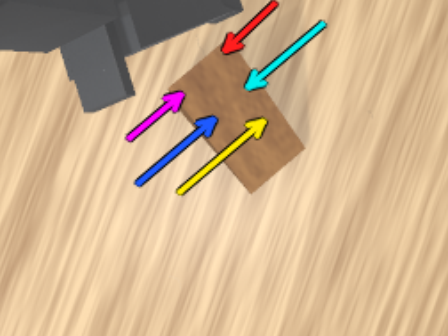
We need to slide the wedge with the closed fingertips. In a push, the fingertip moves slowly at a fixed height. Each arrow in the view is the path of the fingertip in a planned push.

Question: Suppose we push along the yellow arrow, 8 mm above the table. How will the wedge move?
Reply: It slides, and turns counterclockwise by about 50° (seen from above).
